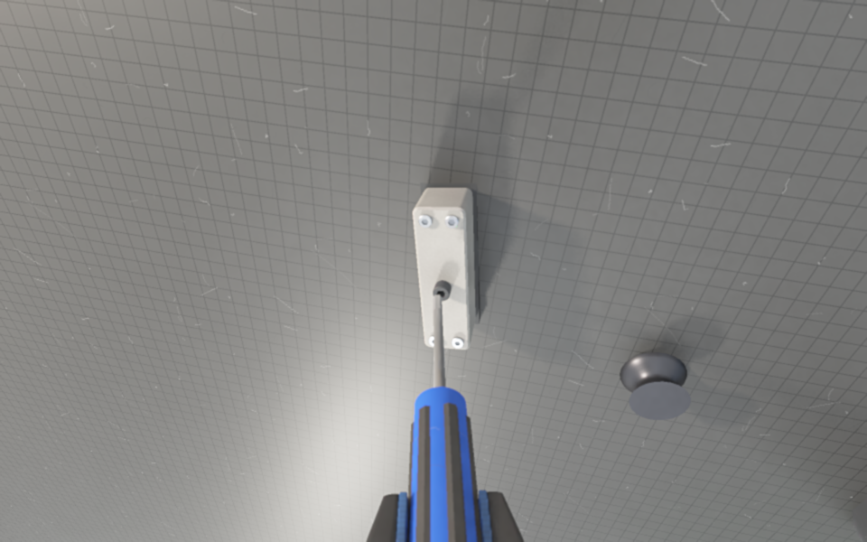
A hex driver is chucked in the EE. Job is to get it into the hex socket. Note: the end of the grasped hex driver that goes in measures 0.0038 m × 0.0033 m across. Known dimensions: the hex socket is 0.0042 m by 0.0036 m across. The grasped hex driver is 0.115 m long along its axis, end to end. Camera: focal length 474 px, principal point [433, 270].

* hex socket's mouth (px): [440, 294]
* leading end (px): [437, 298]
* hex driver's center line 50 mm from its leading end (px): [439, 382]
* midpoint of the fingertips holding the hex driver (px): [443, 503]
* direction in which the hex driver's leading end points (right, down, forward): [-0.01, -0.50, 0.86]
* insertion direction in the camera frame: [0.19, -0.50, 0.84]
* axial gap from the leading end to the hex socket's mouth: 6.5 mm
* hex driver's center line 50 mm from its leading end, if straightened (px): [409, 380]
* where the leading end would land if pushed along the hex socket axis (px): [440, 289]
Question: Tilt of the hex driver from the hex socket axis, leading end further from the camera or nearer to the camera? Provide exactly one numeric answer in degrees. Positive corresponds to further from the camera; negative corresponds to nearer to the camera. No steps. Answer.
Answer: 4
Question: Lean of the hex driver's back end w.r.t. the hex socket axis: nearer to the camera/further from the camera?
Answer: nearer
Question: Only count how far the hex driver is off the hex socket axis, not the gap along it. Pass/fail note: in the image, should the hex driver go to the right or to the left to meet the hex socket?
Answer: To the right
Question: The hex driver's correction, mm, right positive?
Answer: 0.9 mm
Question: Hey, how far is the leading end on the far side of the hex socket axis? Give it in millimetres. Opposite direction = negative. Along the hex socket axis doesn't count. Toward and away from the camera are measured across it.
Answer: -2.2
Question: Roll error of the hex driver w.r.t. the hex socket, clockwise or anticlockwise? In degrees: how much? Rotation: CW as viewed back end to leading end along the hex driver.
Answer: Unclear from this view: somewhere between 24 degrees clockwise and 9 degrees anticlockwise. A closer look or another angle would help.
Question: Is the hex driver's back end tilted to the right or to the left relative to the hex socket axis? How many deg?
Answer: right, 11 degrees
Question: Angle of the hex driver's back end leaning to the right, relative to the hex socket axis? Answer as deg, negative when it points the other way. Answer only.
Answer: 11
